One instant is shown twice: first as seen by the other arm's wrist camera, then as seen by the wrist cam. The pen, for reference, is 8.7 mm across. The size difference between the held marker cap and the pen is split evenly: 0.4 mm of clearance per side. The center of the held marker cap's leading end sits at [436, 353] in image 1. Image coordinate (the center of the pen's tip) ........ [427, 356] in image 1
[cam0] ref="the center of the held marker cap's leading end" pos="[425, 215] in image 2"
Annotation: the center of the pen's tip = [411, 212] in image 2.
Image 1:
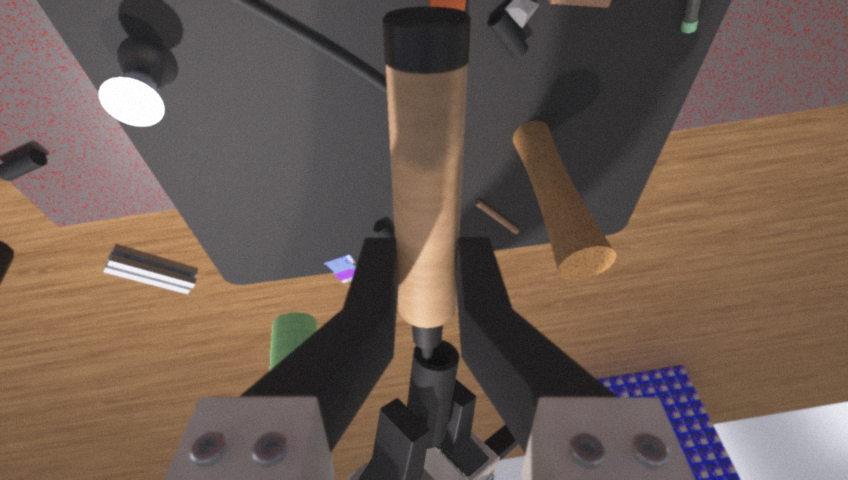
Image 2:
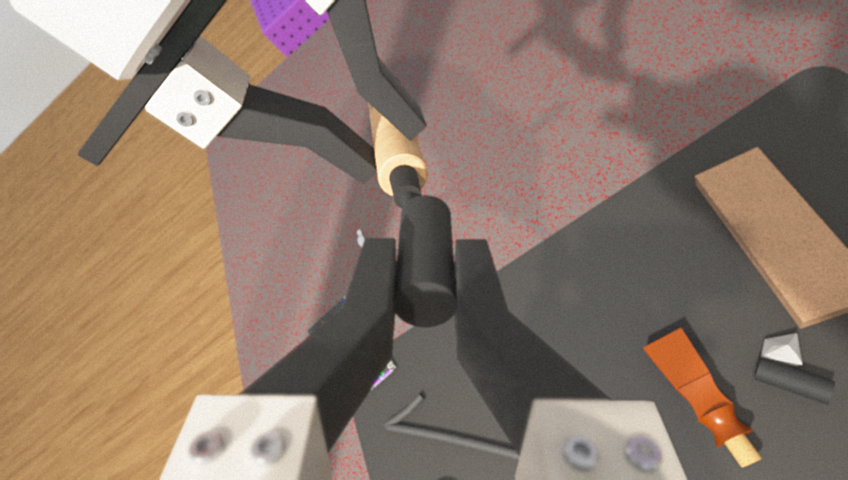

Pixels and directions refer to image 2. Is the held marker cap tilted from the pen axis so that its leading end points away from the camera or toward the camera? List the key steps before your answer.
Leading end at [425, 215]
30 mm back along its center line: [425, 296]
If it were straight, that would be at [446, 296]
The difference has a component of 4.1 px toward the camera
At about 3.3 px/mm, that's 4.1 / 3.3 = 1.2 mm
Its rear end leans asin(1.2 / 30) = 2° that way, so its leading end points away from the camera
Final answer: away
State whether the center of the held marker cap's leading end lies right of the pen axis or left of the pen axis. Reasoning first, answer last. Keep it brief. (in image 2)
Leading end at [425, 215], pen at [411, 212]
Gap along the axis ≈ 1.8 mm
Pushed straight on, it lands at [424, 211]
Its miss has a component of 13.3 px right
Scale that way ≈ 3.78 px/mm
Offset = 13.3 / 3.78 = 3.5 mm
Final answer: right
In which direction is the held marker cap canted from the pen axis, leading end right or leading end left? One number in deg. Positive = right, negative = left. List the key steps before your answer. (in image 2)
Leading end at [425, 215]
30 mm back along its center line: [425, 296]
If it were straight, that would be at [446, 296]
The difference has a component of 21.1 px left
At about 4.71 px/mm, that's 21.1 / 4.71 = 4.5 mm
Its rear end leans asin(4.5 / 30) = 9° that way, so its leading end points right
Final answer: 9
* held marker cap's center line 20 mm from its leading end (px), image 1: [429, 402]
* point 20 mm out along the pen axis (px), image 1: [427, 399]
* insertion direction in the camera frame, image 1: [-0.01, -0.81, -0.59]
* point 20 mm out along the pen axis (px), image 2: [422, 261]
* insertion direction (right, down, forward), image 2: [-0.14, -0.61, 0.78]
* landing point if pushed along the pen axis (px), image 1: [436, 349]
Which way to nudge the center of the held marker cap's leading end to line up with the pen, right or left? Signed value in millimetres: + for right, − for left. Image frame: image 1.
-2.5
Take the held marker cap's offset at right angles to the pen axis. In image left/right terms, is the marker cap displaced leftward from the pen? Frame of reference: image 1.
No
